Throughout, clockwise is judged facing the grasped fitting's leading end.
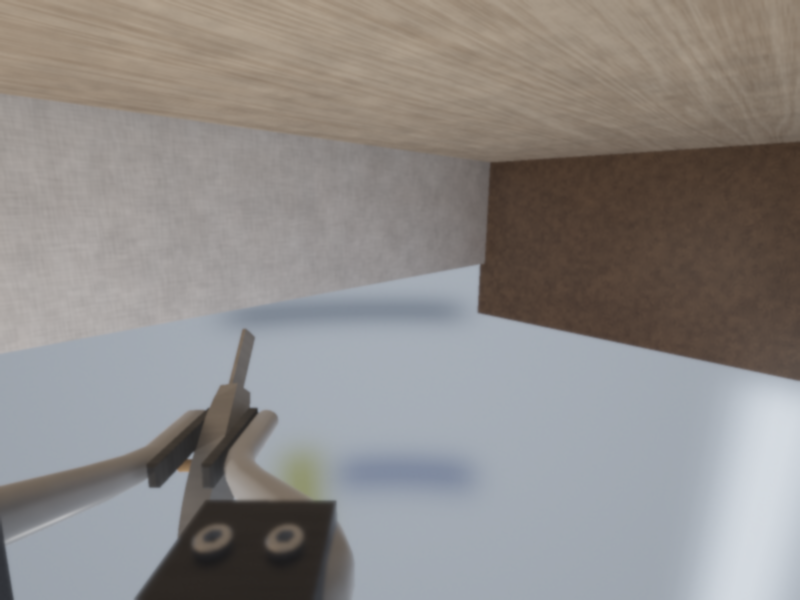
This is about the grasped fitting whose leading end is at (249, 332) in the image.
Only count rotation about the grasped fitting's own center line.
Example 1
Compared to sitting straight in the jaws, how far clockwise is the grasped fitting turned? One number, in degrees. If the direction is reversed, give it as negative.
14
